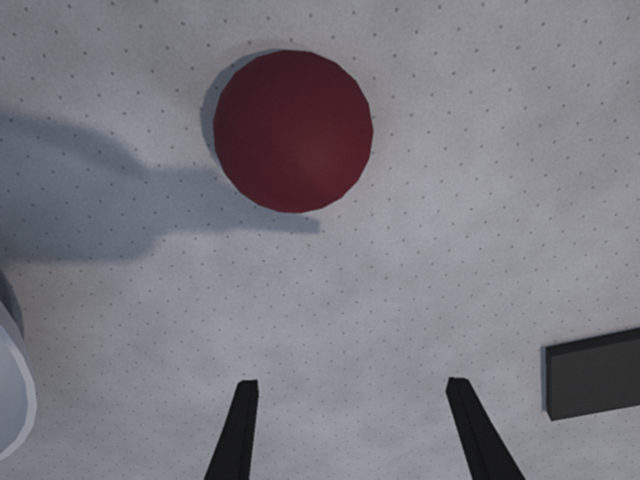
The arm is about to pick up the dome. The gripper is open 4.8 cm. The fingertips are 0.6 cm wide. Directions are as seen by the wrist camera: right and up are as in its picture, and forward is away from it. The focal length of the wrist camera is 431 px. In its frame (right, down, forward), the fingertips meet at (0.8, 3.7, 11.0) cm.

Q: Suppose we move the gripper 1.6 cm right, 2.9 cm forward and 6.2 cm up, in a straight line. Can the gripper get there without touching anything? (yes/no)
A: no

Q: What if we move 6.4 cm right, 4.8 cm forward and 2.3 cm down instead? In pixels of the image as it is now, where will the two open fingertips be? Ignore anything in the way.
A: (451, 404) and (581, 402)

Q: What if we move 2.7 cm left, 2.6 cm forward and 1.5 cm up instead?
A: (183, 311) and (336, 310)

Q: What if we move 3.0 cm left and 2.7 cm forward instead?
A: (176, 356) and (327, 355)

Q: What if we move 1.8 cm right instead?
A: (328, 386) and (516, 383)

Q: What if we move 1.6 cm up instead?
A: (258, 321) and (446, 319)
